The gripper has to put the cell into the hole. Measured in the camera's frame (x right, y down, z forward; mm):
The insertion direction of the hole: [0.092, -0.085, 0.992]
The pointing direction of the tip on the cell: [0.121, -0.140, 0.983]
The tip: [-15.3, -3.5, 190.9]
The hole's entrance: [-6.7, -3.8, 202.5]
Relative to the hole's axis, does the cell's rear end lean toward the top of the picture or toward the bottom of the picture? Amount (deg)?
3° down
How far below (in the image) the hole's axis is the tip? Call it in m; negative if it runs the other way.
-0.0007
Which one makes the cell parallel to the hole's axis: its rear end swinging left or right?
right
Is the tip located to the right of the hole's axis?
no
